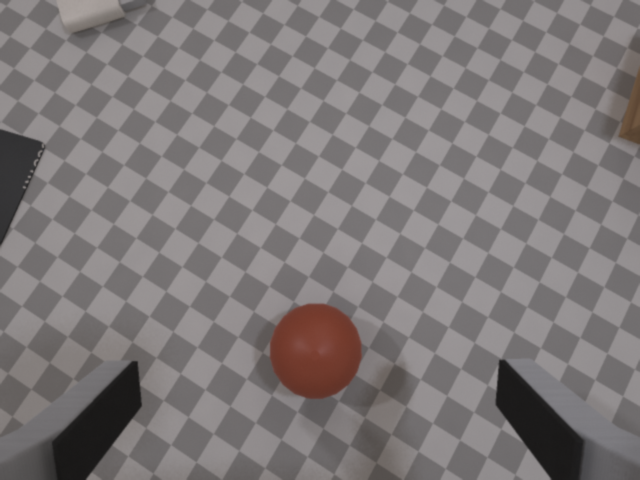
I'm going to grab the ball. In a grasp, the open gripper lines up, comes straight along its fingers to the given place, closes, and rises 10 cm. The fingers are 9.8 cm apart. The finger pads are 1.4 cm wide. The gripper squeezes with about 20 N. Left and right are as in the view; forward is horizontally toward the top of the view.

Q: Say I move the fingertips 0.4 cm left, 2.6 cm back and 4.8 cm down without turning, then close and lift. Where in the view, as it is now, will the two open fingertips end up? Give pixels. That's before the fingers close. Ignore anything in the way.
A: (184, 428) and (436, 427)

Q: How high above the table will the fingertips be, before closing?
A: 1.3 cm

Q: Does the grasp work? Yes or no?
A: No

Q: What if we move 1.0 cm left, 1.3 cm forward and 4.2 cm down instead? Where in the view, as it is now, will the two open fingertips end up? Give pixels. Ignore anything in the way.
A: (168, 327) and (419, 326)

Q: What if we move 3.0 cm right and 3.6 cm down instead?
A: (268, 363) and (534, 362)

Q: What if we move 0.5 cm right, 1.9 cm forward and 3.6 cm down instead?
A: (201, 310) and (461, 309)

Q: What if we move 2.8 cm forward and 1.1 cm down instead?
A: (163, 283) and (474, 282)

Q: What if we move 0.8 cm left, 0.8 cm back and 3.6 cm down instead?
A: (163, 386) and (430, 385)

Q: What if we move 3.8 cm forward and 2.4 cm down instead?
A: (180, 258) and (457, 256)

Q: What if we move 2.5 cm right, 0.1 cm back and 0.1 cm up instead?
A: (230, 388) and (589, 387)
